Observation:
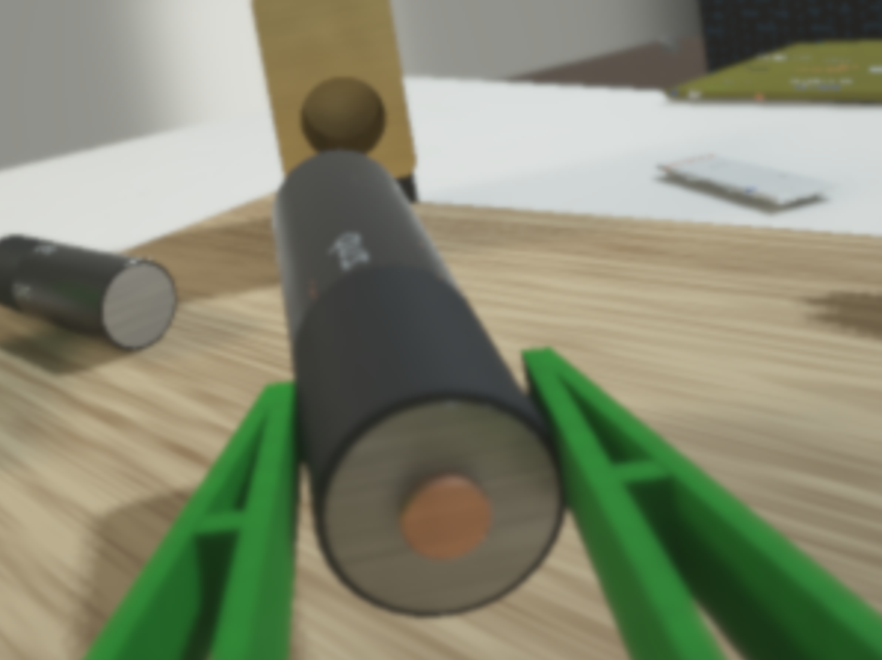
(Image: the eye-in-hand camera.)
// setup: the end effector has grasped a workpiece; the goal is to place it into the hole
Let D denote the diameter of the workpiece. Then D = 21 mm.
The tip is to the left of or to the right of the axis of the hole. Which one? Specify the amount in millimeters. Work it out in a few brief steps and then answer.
Tip at [337, 213], hole at [343, 119]
Gap along the axis ≈ 86.6 mm
Pushed straight in, it lands at [333, 124]
Its miss has a component of 9.9 px to the left
Scale that way ≈ 3.88 px/mm
Offset = 9.9 / 3.88 = 2.6 mm
Answer: 2.6 mm left
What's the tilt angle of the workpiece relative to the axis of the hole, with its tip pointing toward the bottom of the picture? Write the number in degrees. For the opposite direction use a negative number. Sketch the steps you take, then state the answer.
Tip at [337, 213]
50 mm back along its center line: [396, 378]
If it were straight, that would be at [344, 343]
The difference has a component of 37.0 px toward the bottom of the picture
At about 9.34 px/mm, that's 37.0 / 9.34 = 4.0 mm
Its tail end leans asin(4.0 / 50) = 5° that way, so its tip points toward the top of the picture
Answer: -5
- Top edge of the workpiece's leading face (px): [338, 149]
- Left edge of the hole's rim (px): [300, 119]
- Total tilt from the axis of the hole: 8 degrees
